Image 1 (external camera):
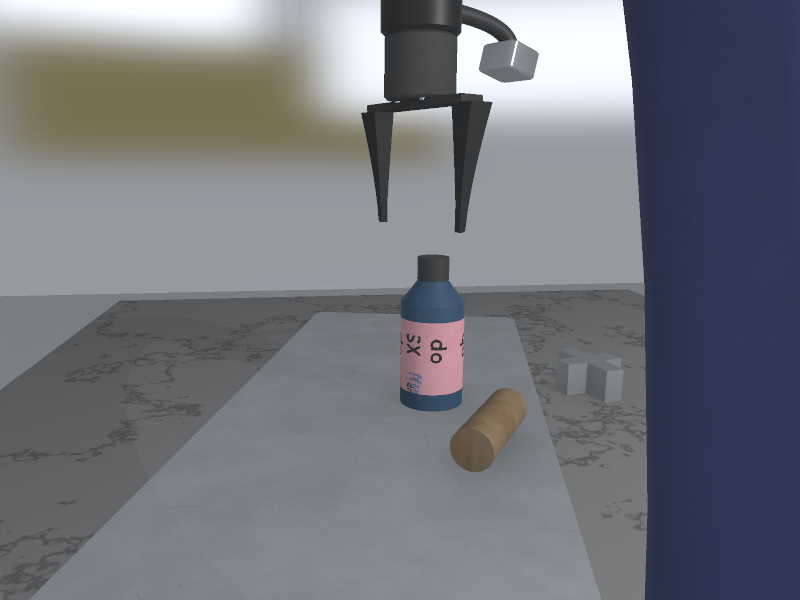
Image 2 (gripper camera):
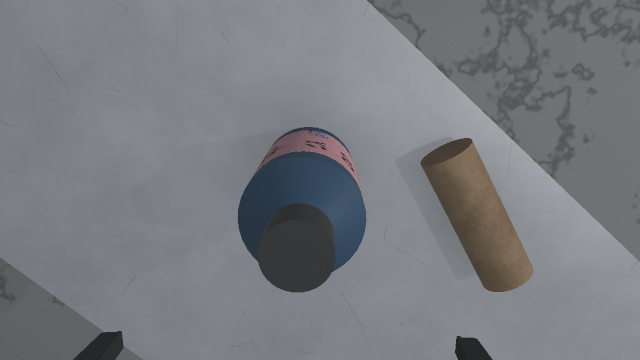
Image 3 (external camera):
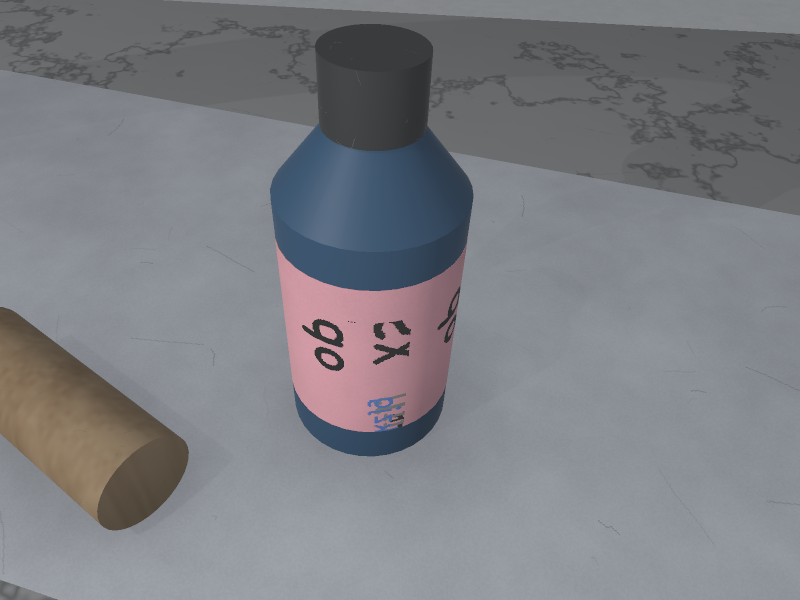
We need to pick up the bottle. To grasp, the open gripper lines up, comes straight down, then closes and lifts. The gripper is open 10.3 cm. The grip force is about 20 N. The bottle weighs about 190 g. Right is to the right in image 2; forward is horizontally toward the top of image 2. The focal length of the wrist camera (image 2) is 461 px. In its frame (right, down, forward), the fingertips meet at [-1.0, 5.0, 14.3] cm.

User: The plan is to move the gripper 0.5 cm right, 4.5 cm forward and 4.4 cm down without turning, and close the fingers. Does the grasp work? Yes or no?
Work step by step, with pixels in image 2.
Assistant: Open fingertips: [172, 165] and [444, 168]
Their height above the table: 11.5 cm
Way in: clear.
Between the pads: nothing. They close 1.2 cm to the side of it.
Answer: No

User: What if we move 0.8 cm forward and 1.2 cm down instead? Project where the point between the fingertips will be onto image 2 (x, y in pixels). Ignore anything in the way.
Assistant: [291, 299]
